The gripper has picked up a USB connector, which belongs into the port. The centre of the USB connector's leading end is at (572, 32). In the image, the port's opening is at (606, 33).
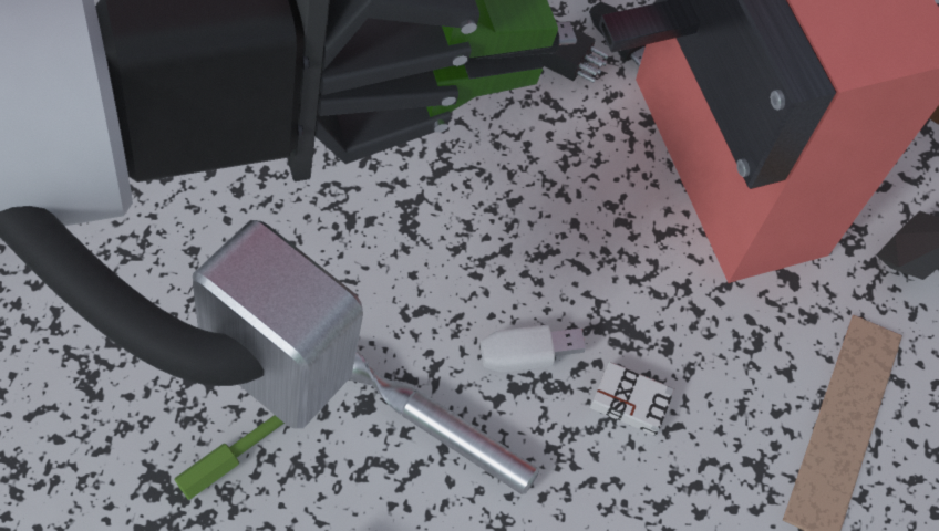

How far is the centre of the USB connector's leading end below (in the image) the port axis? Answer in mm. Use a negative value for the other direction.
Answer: -2.8

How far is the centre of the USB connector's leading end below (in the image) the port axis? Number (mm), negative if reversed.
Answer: -2.8
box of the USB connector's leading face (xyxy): [567, 21, 577, 43]
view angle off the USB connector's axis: 63°
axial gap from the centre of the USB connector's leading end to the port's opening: 14.9 mm

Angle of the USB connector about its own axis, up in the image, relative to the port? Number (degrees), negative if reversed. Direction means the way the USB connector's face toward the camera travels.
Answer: -2

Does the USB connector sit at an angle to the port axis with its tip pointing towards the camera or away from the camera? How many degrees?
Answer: away, 9°
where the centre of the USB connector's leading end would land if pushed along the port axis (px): (616, 22)
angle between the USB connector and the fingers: 5°

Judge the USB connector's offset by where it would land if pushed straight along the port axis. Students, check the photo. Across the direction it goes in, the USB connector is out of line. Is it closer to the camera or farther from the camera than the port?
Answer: Closer

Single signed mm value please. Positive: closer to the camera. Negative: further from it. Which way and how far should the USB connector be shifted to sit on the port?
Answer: -11.2
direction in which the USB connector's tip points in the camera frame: [0.93, -0.14, 0.35]
